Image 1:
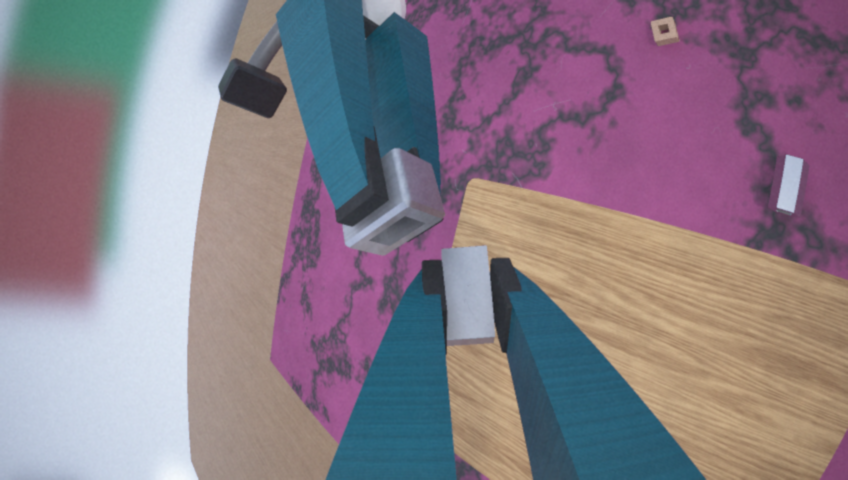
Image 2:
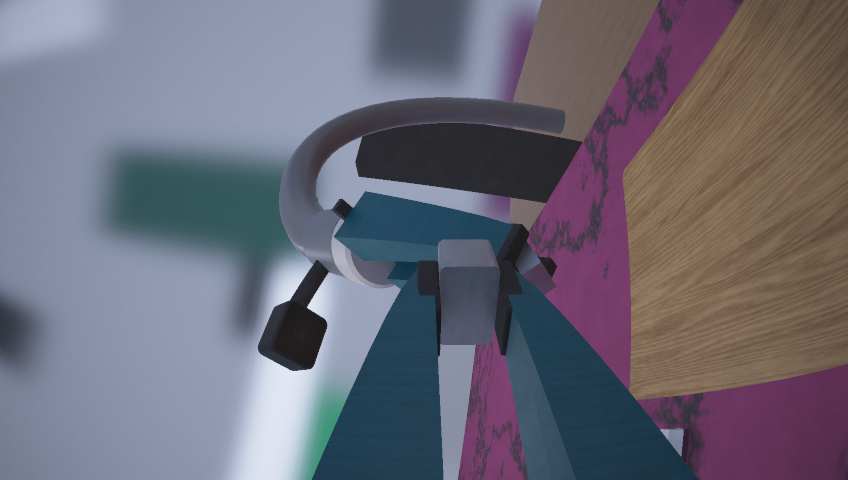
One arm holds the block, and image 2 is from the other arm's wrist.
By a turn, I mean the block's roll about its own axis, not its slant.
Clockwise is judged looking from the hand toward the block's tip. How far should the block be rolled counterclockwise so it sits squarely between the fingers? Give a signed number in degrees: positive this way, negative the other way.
-6
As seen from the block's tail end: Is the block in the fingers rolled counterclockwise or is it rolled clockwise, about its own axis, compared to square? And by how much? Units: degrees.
counterclockwise, 6°
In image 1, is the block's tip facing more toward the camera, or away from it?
away
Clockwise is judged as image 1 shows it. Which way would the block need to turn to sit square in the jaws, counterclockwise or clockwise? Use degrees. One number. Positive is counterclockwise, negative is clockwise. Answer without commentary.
-6
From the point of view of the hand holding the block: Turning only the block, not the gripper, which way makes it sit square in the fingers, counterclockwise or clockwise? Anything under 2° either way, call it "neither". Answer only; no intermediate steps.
clockwise
